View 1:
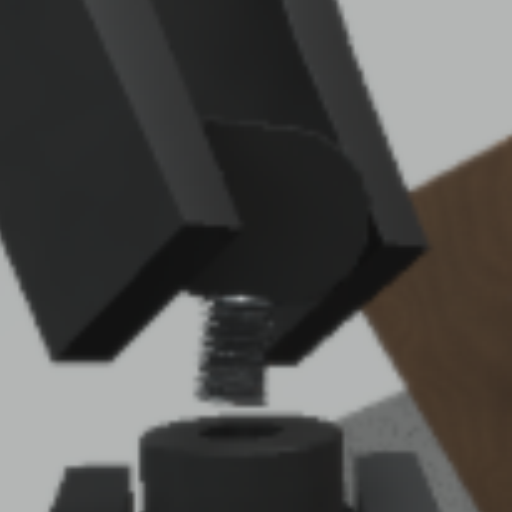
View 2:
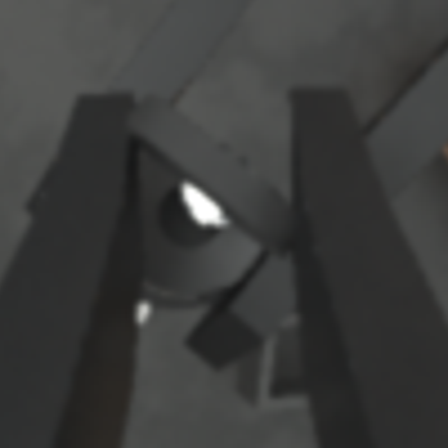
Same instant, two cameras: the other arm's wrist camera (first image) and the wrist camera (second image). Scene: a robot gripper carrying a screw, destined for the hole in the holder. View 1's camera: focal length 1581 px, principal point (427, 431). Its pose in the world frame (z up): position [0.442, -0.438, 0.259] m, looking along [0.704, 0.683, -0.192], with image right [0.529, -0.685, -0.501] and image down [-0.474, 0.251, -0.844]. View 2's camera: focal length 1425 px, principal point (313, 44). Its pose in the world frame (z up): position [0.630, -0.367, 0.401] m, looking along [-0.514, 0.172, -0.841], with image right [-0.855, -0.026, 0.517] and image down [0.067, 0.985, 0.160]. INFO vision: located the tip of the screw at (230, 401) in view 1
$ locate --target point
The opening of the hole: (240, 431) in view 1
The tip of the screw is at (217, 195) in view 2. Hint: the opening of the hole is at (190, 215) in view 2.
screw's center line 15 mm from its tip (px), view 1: (242, 252)
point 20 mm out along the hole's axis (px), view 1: (232, 238)
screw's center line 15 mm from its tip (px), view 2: (215, 180)
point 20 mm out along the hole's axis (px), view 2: (209, 201)
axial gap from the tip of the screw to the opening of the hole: 3.8 mm
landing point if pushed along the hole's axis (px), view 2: (213, 198)
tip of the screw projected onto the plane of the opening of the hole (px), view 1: (232, 438)

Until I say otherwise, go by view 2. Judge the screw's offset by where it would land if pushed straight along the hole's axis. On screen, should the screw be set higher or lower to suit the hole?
lower

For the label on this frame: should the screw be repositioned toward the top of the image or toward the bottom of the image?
Bottom

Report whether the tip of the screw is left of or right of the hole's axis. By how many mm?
right, 3.0 mm

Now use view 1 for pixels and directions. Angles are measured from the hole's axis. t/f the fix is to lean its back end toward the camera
true

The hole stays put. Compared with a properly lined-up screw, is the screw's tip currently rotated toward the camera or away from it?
The tip is rotated 4° toward the camera.

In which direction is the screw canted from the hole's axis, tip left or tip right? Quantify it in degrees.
left, 7°

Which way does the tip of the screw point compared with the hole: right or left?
Left

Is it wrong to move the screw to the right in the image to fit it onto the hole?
No
